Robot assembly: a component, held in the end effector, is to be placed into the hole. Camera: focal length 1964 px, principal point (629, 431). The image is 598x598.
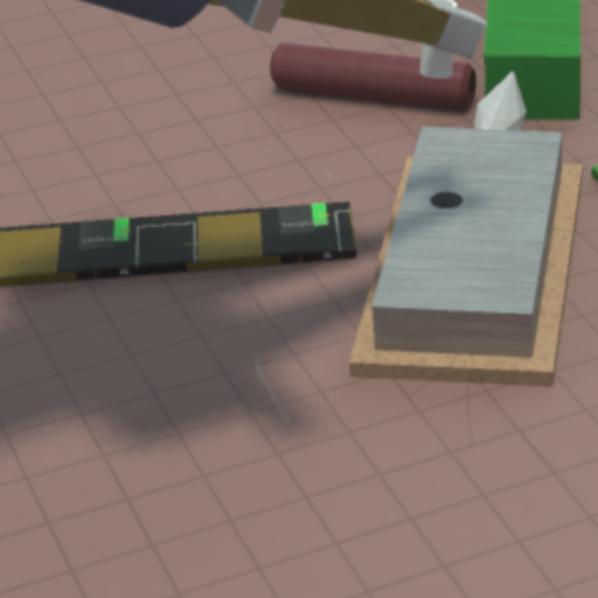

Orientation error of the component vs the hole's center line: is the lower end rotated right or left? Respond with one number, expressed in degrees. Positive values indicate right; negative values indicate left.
-6.6
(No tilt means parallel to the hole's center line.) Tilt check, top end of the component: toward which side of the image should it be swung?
Left
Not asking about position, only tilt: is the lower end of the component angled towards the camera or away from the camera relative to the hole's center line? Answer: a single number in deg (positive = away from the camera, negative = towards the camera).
-8.5
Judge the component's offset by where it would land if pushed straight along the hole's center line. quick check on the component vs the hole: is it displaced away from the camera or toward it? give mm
toward the camera, 5 mm
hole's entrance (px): (446, 200)
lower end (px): (435, 73)
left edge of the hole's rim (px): (429, 200)
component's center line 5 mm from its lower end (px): (437, 54)
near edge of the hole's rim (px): (446, 208)
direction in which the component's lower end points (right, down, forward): [-0.12, 0.87, 0.47]
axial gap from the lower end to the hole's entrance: 41 mm
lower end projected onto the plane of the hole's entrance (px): (441, 210)
